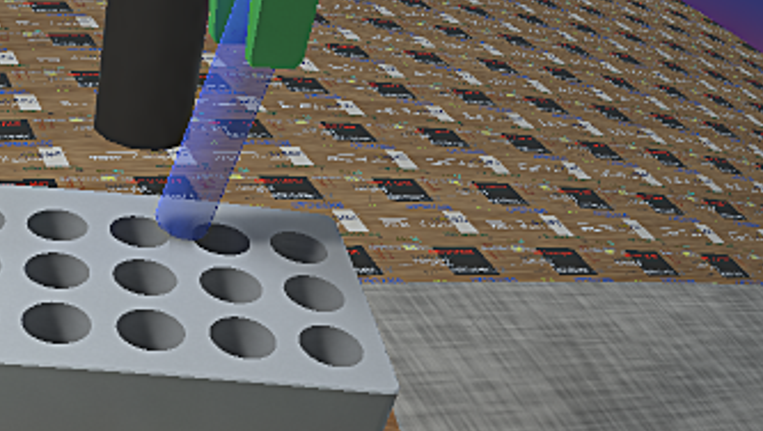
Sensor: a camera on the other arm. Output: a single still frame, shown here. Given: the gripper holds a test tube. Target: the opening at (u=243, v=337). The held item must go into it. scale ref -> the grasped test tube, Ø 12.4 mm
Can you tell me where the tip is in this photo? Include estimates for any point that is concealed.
[179, 225]
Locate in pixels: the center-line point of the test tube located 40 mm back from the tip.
[240, 72]
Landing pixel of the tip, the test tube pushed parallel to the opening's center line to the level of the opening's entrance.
[179, 229]
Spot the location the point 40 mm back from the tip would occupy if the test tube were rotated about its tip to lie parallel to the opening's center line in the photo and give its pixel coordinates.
[207, 62]
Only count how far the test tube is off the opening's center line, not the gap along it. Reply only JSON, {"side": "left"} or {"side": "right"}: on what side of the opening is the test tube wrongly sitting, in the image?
{"side": "left"}
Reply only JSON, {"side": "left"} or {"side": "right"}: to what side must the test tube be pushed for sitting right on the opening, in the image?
{"side": "right"}
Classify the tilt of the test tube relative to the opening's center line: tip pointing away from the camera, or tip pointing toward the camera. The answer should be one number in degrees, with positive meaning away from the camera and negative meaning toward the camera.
0
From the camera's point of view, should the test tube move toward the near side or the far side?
Toward the near side.
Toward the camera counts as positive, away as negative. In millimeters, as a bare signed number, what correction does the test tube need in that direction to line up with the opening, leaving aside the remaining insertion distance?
36
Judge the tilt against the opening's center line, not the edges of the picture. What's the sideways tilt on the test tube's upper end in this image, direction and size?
Right, 10°
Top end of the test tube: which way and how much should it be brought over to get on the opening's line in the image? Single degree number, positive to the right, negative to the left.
-10°
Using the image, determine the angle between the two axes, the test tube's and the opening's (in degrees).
10°
